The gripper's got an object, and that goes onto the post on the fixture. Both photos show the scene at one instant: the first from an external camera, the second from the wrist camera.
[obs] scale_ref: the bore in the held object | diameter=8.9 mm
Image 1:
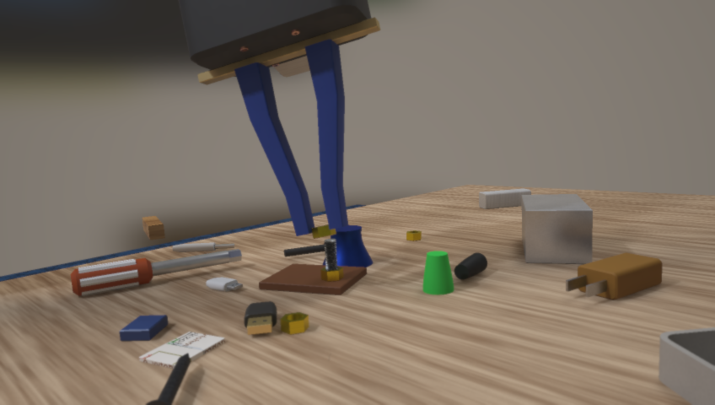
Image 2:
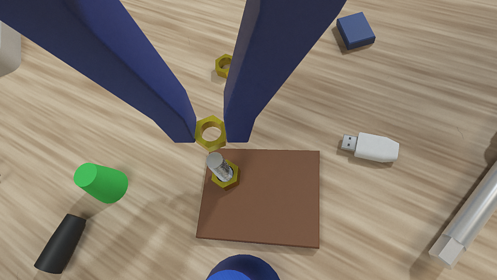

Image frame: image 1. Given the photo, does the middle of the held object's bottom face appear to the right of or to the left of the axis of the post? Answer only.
left
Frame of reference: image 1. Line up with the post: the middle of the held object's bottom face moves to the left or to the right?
right
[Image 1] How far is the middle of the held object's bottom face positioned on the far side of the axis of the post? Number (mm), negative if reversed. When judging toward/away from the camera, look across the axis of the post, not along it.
-8.9
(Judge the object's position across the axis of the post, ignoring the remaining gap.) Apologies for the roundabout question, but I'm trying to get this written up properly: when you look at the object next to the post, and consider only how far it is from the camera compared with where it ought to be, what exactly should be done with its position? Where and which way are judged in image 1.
Move it farther from the camera
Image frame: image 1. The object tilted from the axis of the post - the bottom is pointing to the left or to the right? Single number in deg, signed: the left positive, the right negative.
-8.2
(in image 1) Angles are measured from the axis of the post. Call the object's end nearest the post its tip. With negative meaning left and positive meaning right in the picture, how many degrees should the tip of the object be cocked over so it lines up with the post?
-8.2°
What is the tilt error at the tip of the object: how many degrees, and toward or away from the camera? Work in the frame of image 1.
9.8° toward the camera
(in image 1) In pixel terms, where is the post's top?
(330, 239)
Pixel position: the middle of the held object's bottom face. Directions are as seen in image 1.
(324, 236)
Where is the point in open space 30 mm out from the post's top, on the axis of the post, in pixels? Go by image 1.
(327, 193)
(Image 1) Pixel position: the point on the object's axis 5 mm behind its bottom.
(323, 228)
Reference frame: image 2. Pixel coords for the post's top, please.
(214, 160)
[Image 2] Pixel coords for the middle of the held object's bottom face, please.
(212, 136)
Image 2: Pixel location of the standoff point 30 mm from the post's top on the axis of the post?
(190, 130)
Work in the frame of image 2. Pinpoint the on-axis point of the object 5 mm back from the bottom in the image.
(211, 132)
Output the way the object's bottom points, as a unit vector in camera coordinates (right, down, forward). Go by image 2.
[-0.02, 0.31, 0.95]
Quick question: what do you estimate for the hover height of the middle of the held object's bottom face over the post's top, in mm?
4.4
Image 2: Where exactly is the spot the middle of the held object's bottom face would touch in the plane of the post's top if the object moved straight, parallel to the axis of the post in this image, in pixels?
(215, 140)
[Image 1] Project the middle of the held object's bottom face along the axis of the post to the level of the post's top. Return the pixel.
(325, 243)
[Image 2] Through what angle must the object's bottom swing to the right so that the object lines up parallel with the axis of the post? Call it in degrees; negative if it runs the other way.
11.0
